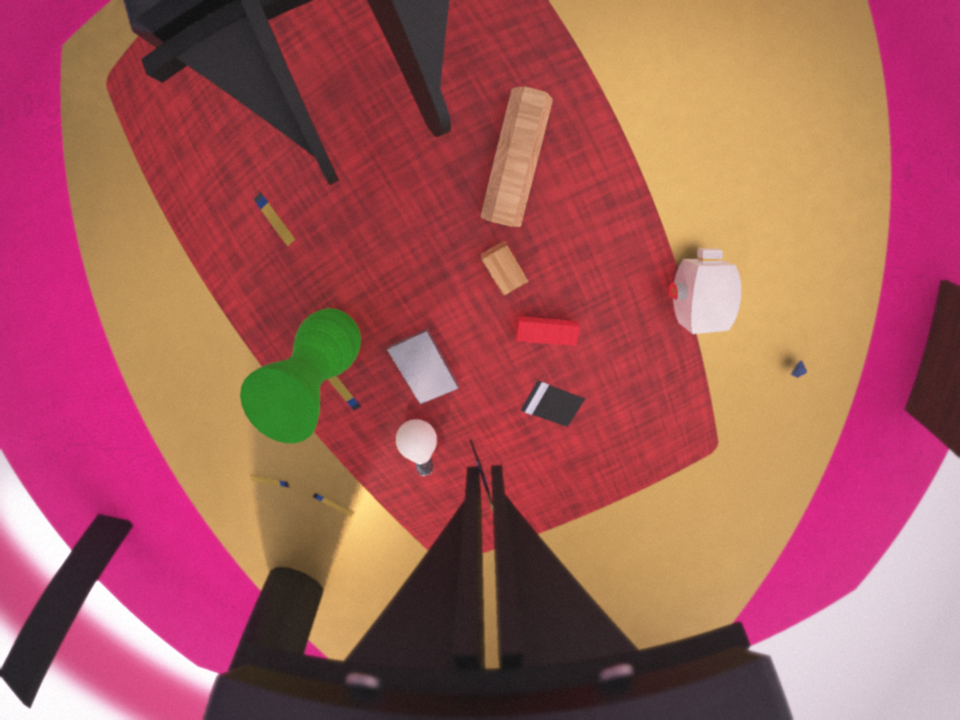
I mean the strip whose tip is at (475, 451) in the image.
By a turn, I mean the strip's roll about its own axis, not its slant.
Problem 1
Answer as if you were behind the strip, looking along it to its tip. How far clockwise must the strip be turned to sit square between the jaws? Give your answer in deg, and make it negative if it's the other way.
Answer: -15
